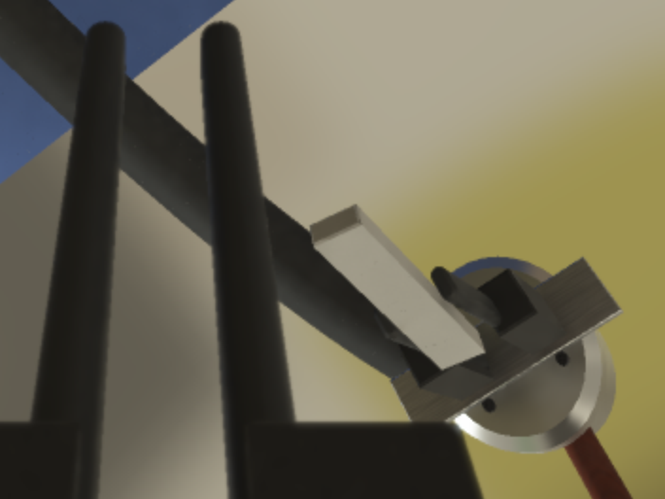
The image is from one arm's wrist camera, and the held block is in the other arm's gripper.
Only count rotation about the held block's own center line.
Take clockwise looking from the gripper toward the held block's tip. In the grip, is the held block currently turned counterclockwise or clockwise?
counterclockwise

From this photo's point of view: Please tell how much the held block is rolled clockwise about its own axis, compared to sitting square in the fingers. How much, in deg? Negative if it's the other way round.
10

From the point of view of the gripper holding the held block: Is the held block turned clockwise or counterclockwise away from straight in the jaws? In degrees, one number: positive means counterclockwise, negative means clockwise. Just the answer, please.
10

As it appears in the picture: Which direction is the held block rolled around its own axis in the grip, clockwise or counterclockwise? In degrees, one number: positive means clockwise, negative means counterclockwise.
10
